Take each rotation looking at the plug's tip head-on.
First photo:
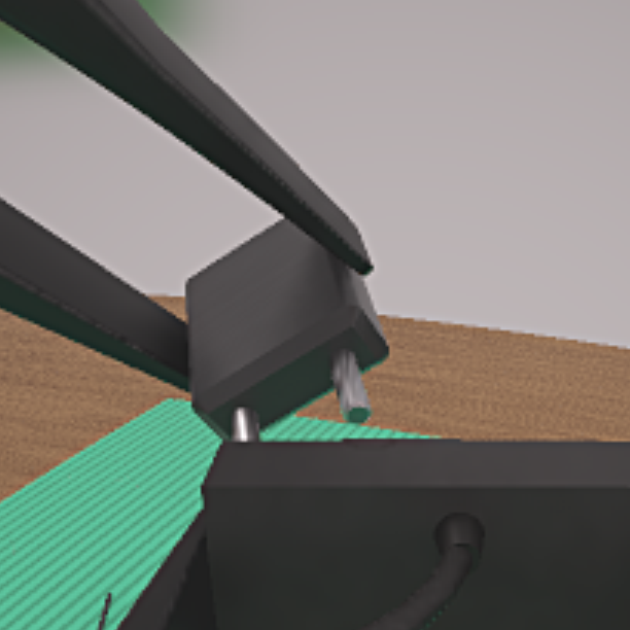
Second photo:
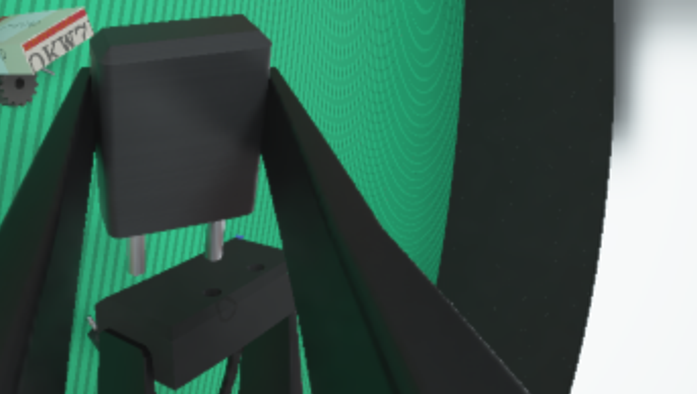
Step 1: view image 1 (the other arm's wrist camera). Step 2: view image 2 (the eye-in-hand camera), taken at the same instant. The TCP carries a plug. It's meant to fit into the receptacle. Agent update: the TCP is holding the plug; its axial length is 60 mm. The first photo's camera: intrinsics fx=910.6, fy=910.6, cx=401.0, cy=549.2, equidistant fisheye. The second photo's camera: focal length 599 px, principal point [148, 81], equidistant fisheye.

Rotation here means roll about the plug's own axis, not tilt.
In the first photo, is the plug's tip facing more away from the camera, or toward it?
Toward
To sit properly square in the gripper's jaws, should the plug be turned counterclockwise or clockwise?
Counterclockwise
